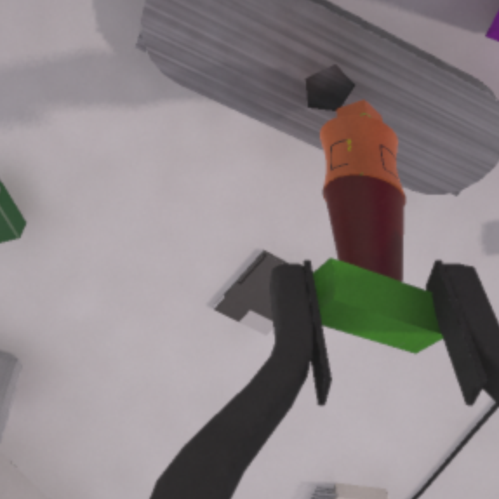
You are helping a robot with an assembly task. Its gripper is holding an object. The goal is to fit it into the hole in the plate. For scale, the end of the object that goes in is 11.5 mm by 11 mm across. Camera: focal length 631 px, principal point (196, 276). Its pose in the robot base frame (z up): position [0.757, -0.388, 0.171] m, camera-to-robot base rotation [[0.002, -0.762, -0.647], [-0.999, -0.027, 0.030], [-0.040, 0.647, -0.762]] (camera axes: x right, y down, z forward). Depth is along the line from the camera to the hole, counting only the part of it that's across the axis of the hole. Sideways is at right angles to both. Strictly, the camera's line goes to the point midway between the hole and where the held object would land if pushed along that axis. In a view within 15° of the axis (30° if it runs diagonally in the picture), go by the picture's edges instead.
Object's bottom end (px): (356, 116)
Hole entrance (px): (328, 89)
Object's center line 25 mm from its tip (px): (363, 191)
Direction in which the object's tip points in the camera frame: [0.07, -0.83, 0.55]
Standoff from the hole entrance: 11.6 mm
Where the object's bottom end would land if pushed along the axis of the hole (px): (350, 97)
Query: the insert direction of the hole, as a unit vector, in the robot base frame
[0.00, 0.00, -1.00]
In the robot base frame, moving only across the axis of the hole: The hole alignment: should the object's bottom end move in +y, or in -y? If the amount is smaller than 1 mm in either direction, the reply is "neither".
+y
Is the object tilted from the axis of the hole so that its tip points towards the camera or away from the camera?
Towards
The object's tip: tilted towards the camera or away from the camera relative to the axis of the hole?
Towards
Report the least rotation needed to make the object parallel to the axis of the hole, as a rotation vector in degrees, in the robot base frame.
[2, 16, 0]
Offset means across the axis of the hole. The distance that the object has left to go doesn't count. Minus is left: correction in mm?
-4.7 mm
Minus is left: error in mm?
4.7 mm
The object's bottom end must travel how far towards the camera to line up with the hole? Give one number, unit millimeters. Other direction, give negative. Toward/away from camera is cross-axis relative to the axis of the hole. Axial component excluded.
4.2
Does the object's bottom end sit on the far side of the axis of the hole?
Yes
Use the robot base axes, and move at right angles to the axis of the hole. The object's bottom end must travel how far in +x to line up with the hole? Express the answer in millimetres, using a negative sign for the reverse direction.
1.9
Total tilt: 16°
